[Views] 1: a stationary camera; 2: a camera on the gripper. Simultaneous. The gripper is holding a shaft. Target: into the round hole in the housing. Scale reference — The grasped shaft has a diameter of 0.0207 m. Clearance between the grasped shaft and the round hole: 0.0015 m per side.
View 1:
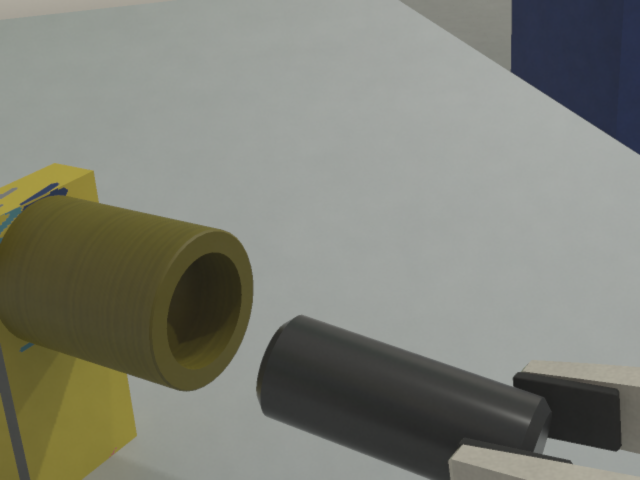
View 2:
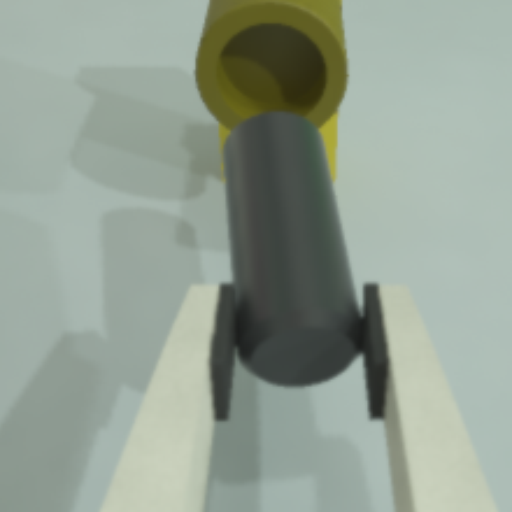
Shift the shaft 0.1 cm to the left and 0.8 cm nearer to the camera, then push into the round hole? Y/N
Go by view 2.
No. Tilt the shaft's rear end 7.2° to the left and 9.2° nearer to the camera, pivoting on its tip. Then make that move, and slide it straight in.
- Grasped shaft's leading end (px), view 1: x=277, y=362
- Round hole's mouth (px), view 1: x=205, y=311
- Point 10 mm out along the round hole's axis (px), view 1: x=247, y=322
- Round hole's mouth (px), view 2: x=271, y=76
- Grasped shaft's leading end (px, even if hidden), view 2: x=273, y=146
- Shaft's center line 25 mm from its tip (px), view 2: x=285, y=236
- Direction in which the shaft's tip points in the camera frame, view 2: [-0.12, -0.74, 0.66]
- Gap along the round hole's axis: 1.6 cm
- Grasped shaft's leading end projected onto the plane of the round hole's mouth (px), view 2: x=274, y=109
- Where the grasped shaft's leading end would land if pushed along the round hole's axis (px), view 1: x=211, y=343
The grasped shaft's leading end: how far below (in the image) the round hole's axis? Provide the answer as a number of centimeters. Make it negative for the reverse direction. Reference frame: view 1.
0.6
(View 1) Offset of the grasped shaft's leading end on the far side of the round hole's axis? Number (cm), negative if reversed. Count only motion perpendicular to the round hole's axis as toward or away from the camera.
0.5
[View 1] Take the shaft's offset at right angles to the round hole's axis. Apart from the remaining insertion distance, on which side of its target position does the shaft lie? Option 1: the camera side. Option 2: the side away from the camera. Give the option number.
2
